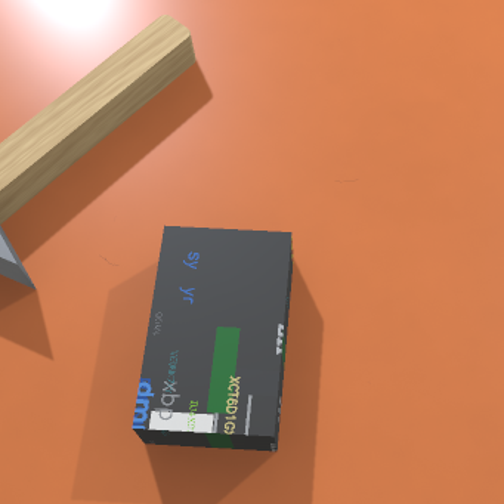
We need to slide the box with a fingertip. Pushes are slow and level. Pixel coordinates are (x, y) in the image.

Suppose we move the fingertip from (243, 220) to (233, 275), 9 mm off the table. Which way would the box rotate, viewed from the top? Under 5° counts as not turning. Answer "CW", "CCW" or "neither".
neither
